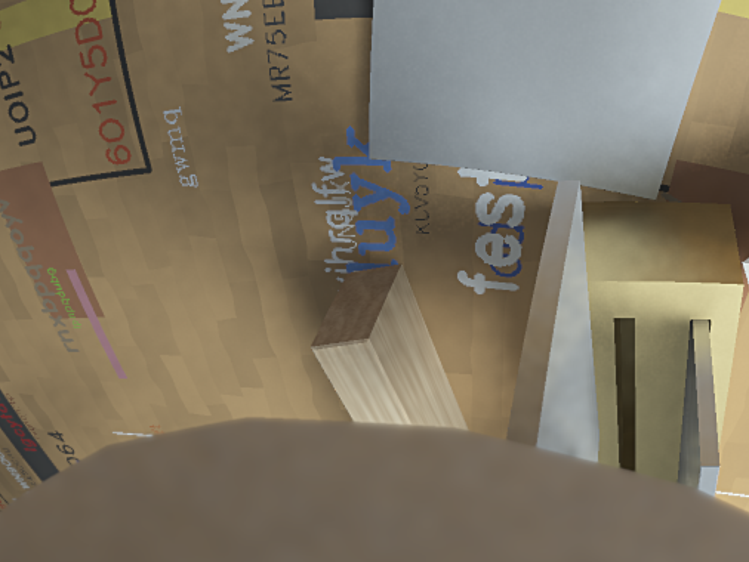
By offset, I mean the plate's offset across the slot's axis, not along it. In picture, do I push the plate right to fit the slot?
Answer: Yes

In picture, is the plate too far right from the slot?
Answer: No

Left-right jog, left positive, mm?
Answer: -11 mm

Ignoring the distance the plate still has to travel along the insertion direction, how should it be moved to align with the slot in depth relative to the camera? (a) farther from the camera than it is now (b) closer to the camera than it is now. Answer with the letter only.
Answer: a

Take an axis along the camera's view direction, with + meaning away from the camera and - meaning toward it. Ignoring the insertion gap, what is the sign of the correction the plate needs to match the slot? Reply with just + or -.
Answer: +

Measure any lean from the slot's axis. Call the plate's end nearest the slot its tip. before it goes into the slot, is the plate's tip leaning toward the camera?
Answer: yes

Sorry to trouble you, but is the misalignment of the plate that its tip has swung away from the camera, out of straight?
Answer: No
